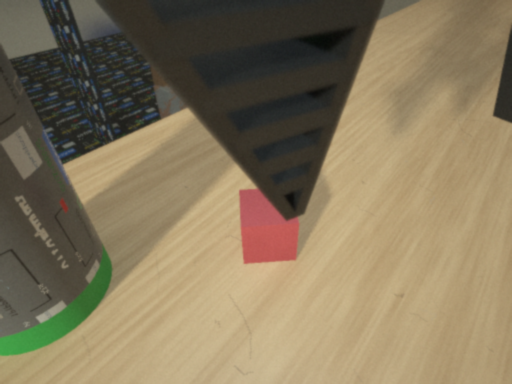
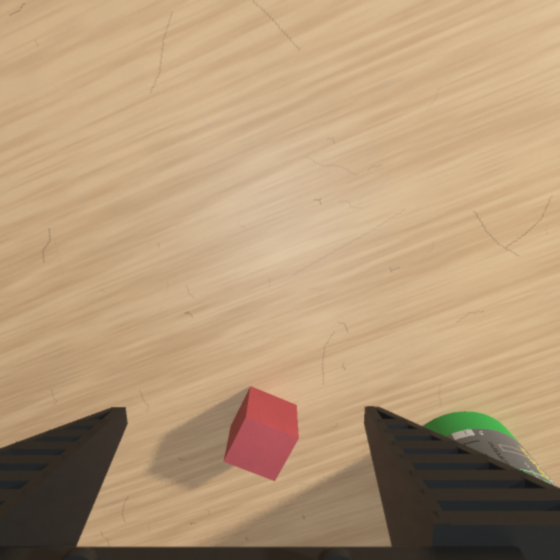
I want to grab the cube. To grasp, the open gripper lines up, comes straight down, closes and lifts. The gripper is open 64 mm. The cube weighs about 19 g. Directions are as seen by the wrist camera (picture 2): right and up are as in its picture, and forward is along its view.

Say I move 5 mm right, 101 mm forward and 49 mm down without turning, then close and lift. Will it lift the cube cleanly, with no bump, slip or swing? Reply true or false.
true

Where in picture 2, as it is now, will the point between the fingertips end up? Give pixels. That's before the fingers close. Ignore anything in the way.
[272, 442]

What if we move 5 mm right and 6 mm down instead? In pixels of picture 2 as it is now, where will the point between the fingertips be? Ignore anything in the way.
[263, 437]

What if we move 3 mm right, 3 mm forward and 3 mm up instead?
[255, 401]
